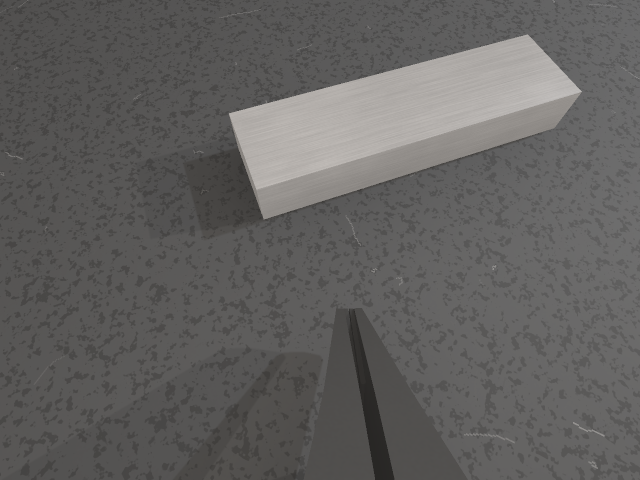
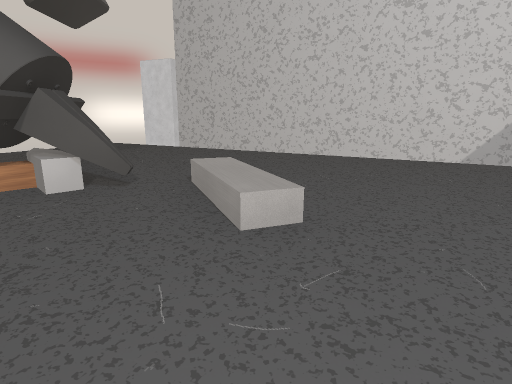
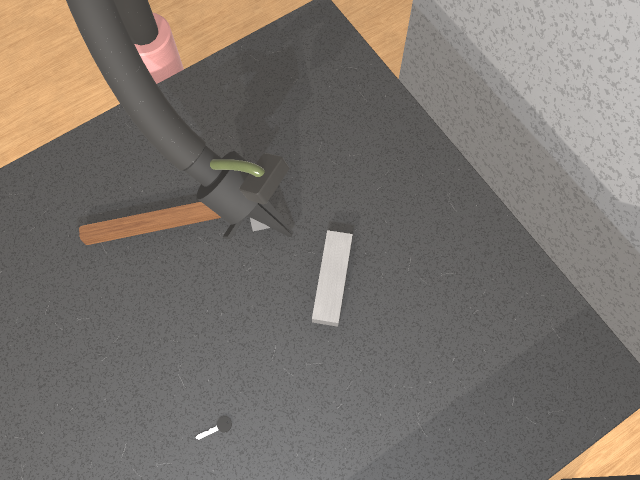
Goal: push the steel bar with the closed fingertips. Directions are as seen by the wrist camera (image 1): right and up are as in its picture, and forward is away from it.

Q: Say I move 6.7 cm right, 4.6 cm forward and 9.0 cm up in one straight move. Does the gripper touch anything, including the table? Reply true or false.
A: true
